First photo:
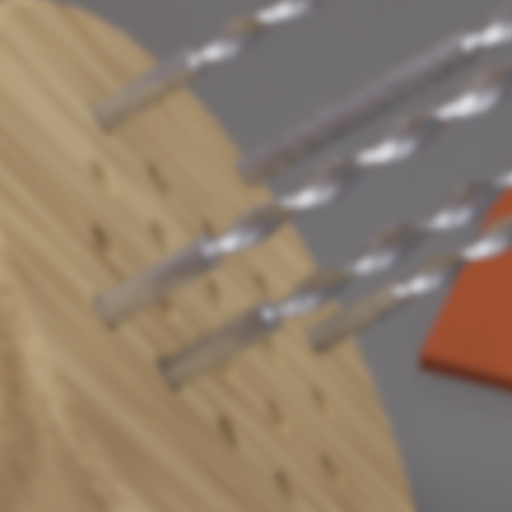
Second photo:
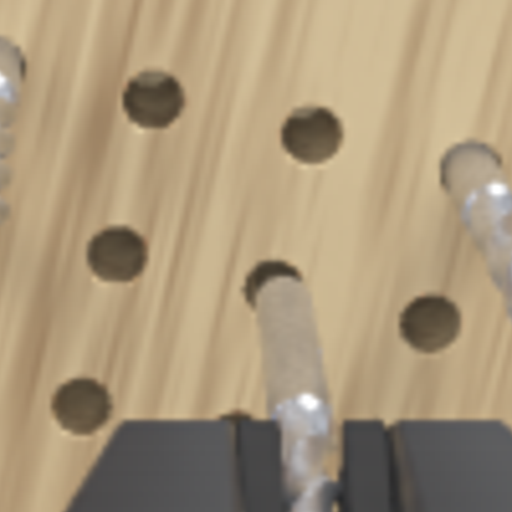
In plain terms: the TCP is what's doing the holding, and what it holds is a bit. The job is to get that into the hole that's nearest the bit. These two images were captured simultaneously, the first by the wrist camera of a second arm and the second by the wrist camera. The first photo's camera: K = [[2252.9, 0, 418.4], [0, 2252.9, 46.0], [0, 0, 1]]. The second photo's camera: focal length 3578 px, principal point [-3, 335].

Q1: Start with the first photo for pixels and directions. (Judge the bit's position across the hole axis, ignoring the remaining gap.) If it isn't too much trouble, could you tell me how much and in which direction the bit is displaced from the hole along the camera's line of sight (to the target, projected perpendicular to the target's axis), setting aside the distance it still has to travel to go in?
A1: 1.5 mm toward the camera

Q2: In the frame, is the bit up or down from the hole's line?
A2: It's up from the line in the frame.

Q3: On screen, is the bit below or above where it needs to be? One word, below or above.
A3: above
